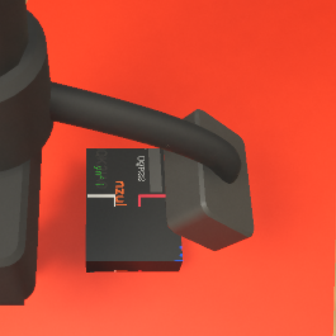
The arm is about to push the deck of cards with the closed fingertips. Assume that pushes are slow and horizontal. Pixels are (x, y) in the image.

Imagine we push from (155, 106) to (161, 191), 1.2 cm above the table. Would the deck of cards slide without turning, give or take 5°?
No.
